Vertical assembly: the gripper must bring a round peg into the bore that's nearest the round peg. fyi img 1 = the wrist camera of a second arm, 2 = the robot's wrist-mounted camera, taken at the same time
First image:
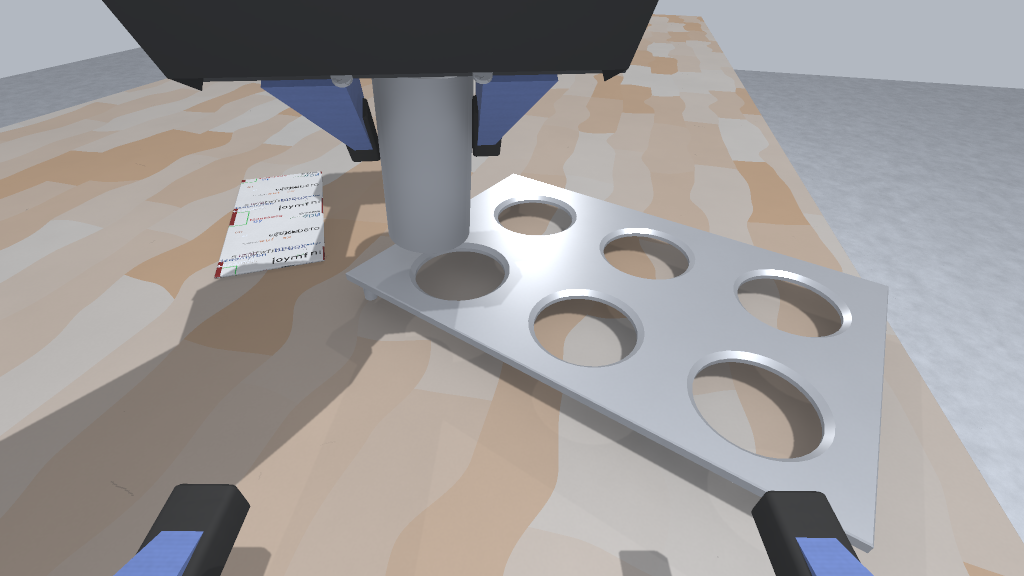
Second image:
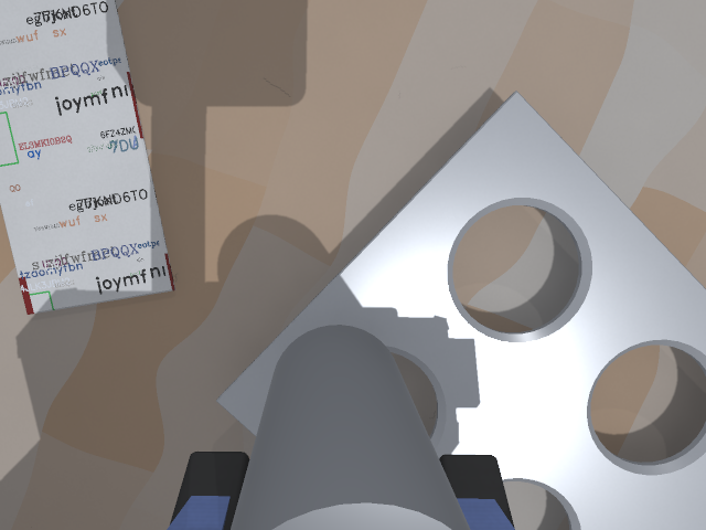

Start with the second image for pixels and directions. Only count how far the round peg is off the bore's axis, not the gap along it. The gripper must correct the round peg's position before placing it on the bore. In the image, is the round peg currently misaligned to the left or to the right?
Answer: To the left
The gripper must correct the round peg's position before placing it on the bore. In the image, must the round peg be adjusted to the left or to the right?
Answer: To the right
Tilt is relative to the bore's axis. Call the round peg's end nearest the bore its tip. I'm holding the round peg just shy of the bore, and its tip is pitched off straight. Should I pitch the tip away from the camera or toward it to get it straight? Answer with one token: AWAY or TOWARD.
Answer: AWAY
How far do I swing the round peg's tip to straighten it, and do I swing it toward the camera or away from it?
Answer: 3°, away from the camera
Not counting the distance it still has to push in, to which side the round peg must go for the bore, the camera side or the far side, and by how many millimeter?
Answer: To the far side, 13.2 mm.
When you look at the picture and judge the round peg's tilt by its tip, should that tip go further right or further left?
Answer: The tip should go further right.
